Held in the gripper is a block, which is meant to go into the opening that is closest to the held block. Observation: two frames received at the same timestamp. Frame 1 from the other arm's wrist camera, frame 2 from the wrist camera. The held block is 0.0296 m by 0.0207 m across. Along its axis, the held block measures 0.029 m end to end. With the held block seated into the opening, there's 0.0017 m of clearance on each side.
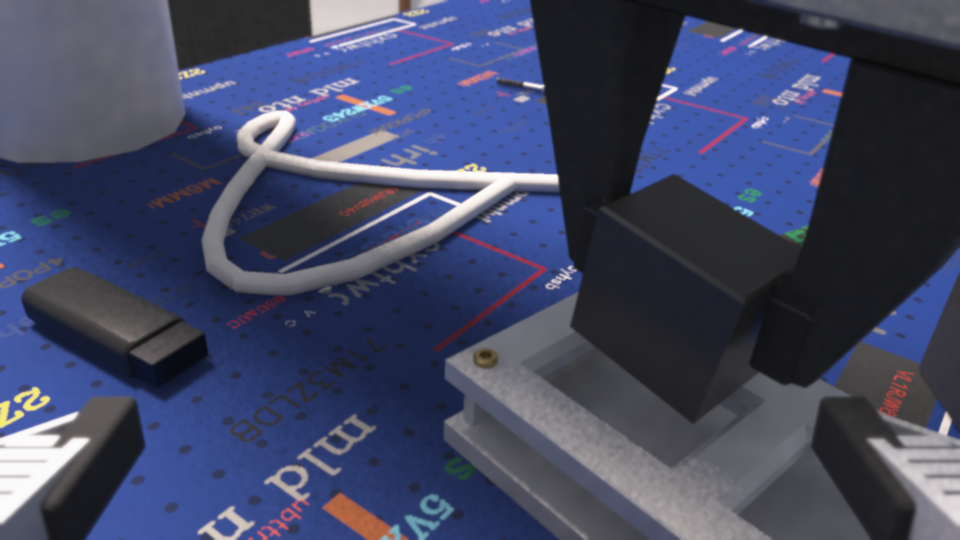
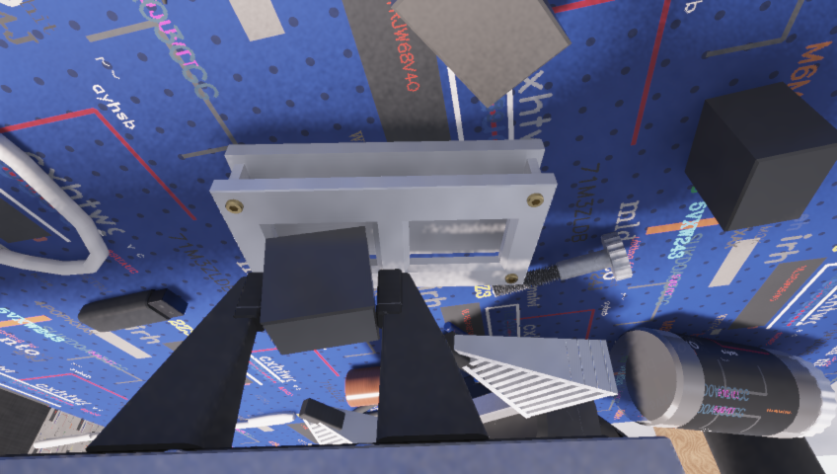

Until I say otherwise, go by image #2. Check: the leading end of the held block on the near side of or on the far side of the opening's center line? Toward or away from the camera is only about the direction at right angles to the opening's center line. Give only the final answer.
near side

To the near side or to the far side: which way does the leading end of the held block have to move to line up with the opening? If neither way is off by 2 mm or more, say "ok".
far side

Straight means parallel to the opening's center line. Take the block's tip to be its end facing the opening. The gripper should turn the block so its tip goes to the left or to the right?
So the tip goes to the right.
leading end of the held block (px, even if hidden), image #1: (662, 351)
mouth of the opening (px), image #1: (639, 381)
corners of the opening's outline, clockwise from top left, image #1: (533, 363), (613, 318), (750, 399), (673, 459)
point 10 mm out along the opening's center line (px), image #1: (648, 338)
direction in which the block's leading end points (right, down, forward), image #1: [-0.10, 0.77, 0.63]
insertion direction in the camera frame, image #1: [-0.04, 0.85, 0.53]
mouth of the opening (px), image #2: (325, 250)
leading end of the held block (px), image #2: (322, 250)
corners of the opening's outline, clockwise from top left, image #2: (267, 228), (371, 226), (377, 270), (285, 272)
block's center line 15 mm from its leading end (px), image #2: (323, 290)
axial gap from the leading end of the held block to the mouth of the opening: 4 mm
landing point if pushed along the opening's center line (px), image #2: (323, 240)
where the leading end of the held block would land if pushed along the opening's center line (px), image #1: (658, 369)

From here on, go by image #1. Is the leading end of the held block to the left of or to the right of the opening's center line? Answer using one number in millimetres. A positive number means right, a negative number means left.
3

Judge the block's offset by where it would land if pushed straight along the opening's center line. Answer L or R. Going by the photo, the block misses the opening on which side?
R
